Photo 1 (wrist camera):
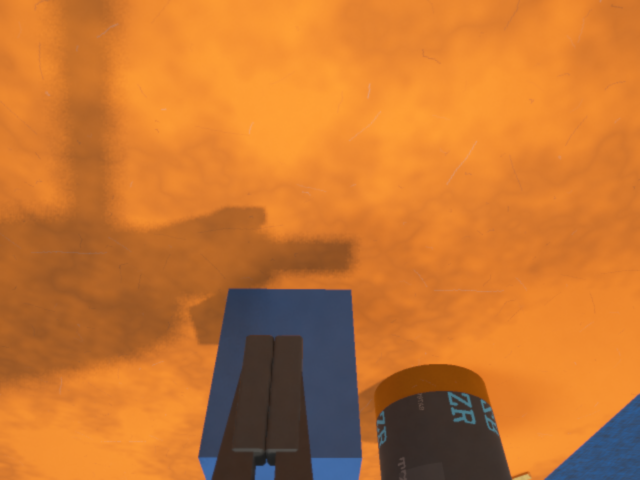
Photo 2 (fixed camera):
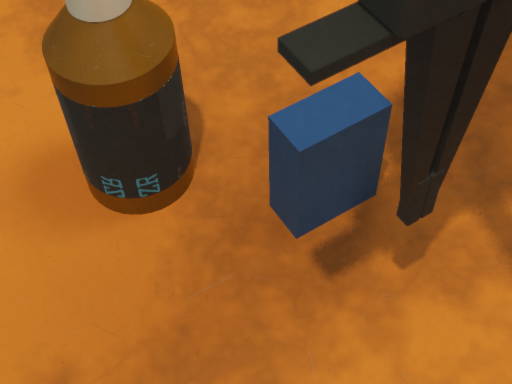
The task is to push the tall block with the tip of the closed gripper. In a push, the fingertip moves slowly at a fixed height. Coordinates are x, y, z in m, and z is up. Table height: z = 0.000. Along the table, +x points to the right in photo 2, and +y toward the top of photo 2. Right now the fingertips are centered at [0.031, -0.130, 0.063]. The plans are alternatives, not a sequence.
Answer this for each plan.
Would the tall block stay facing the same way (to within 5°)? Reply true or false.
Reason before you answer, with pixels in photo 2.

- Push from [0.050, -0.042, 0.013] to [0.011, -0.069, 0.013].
Center of mass: [326, 158]
Path: [414, 132] to [347, 171]
The line of the push goes through the center of mass.
That leaves almost no lever to turn it.
Answer: true

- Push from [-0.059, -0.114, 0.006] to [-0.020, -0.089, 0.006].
Center of mass: [326, 158]
Path: [212, 253] to [289, 211]
The line of the push goes through the center of mass.
That leaves almost no lever to turn it.
Answer: true

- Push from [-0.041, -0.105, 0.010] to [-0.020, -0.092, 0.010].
Center of mass: [326, 158]
Path: [249, 233] to [289, 211]
Looking along the push, its line passes 0.002 m right of the center of mass.
That leaves almost no lever to turn it.
Answer: true
